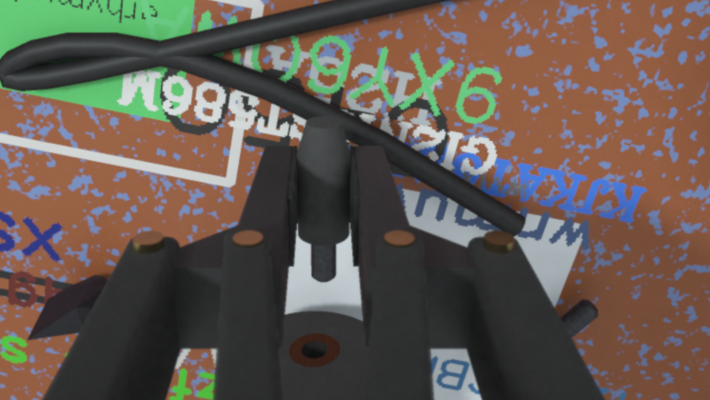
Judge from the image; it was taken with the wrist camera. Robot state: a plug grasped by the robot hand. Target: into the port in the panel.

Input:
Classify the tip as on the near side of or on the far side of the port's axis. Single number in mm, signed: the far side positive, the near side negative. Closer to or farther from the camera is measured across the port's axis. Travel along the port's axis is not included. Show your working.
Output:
Tip at [323, 277], port at [314, 349]
Gap along the axis ≈ 21.3 mm
Pushed straight in, it lands at [328, 355]
Its miss has a component of 6.5 px to the near side
Scale that way ≈ 2.84 px/mm
Offset = 6.5 / 2.84 = 2.3 mm
Answer: -2.3

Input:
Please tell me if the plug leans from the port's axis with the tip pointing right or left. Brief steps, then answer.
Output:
Tip at [323, 277]
30 mm back along its center line: [323, 150]
If it were straight, that would be at [315, 153]
The difference has a component of 8.4 px right
At about 4.93 px/mm, that's 8.4 / 4.93 = 1.7 mm
Its tail end leans asin(1.7 / 30) = 3° that way, so its tip points left
Answer: Left

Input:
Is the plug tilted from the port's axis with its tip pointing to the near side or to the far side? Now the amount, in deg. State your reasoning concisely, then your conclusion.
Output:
Tip at [323, 277]
30 mm back along its center line: [323, 150]
If it were straight, that would be at [315, 153]
The difference has a component of 2.5 px to the far side
At about 2.04 px/mm, that's 2.5 / 2.04 = 1.2 mm
Its tail end leans asin(1.2 / 30) = 2° that way, so its tip points to the near side
Answer: 2° to the near side
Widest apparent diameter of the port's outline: 27 px
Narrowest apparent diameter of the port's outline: 17 px
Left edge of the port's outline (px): [301, 350]
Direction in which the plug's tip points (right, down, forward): [0.00, 0.93, 0.38]
